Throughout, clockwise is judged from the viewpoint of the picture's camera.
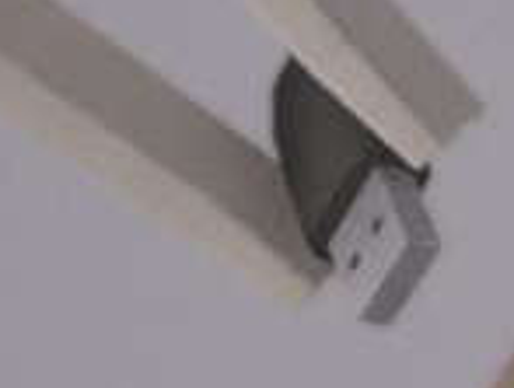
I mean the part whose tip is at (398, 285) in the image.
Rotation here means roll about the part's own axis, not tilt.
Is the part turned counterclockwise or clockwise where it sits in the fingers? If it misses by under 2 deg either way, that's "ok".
Counterclockwise
